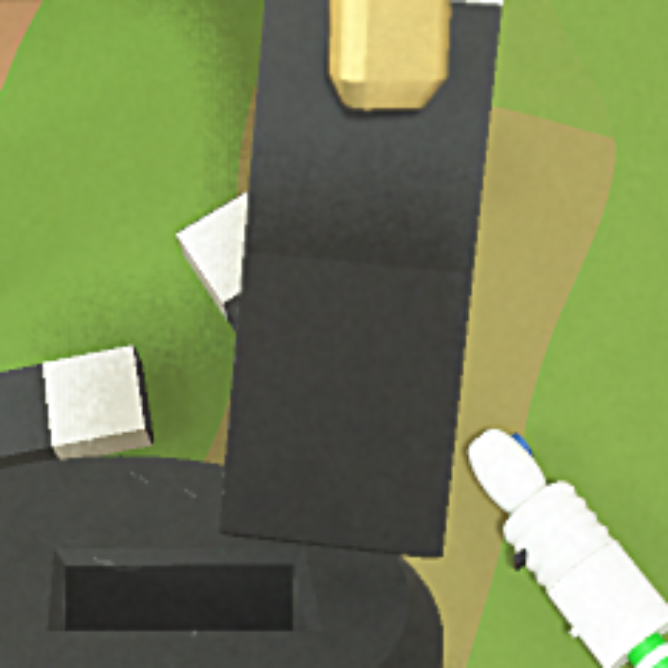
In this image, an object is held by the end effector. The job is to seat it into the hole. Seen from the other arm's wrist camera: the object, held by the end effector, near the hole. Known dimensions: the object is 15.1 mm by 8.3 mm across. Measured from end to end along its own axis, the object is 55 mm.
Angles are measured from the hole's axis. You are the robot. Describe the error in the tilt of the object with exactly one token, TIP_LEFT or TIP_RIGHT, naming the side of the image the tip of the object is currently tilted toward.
TIP_LEFT

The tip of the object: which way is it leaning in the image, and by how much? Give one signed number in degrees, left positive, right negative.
4°

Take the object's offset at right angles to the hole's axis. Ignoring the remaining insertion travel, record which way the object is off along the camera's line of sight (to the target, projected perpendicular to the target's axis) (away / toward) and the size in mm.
Away, 1.9 mm

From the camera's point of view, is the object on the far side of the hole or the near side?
The far side

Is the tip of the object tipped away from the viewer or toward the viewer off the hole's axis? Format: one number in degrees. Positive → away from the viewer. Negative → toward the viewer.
+1

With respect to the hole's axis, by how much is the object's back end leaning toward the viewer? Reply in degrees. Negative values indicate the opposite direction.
+1

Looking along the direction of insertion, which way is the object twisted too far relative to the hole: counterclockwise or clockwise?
clockwise

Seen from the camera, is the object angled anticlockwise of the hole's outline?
No

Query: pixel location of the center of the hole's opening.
[182, 587]

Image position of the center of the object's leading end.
[328, 521]

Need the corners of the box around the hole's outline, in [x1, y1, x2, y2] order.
[60, 553, 308, 624]

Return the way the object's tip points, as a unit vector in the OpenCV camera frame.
[-0.07, 0.99, 0.15]

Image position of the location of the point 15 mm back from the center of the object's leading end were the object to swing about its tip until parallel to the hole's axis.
[331, 314]

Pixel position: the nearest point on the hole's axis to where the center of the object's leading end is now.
[182, 529]

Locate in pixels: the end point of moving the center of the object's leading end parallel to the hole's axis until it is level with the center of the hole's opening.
[327, 579]
